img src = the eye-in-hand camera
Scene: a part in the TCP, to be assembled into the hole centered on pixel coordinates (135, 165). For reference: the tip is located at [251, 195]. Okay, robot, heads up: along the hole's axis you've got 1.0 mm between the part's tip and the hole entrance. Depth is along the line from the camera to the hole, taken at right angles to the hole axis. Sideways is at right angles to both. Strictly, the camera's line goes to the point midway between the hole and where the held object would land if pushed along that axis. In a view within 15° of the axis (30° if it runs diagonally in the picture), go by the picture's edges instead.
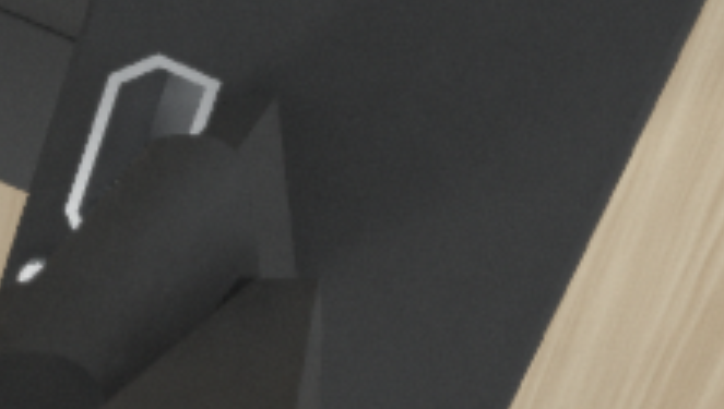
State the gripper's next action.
Swing the part's tail end 5° up in the image and 2° farther from the camera, pivoting on its tip. Twist it 24° clockwise, as seen from its tail end. Move the part 0.0104 m up in the image and 0.0076 m farther from the camera. Then guide it straight in.
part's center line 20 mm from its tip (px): [184, 299]
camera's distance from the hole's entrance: 15.0 cm
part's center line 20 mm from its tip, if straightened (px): [163, 290]
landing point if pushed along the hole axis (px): [255, 191]
